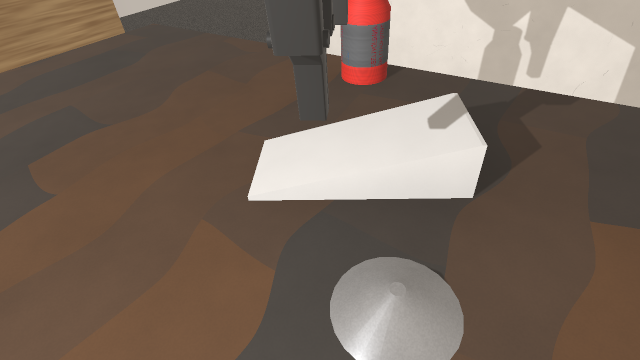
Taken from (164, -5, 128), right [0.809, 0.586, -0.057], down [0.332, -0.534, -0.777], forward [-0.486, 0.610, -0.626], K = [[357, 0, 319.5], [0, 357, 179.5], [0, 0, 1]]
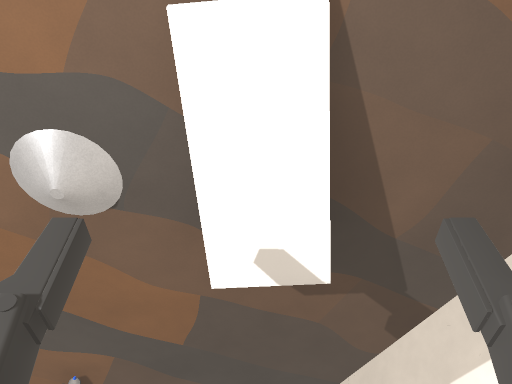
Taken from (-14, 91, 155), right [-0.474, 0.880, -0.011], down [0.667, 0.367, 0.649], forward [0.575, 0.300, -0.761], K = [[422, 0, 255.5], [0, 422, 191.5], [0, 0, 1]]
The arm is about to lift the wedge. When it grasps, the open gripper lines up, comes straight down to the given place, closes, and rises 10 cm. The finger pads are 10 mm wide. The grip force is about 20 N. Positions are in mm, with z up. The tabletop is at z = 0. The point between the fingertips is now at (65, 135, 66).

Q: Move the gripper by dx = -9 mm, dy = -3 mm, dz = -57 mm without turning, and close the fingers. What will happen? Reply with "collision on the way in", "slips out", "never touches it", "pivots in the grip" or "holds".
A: holds

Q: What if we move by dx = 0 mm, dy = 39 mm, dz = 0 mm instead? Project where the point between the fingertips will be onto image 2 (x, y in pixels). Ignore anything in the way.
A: (367, 270)

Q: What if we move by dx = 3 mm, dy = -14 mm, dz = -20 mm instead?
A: (219, 177)

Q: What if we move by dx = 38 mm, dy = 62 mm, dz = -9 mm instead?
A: (351, 323)

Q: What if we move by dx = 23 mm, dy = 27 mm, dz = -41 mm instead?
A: (291, 215)

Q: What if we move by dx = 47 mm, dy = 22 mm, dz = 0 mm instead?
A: (252, 325)

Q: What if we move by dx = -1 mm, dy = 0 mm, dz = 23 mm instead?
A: (265, 291)

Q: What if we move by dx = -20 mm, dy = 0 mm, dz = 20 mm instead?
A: (301, 236)

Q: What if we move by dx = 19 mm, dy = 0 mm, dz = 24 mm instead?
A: (229, 332)
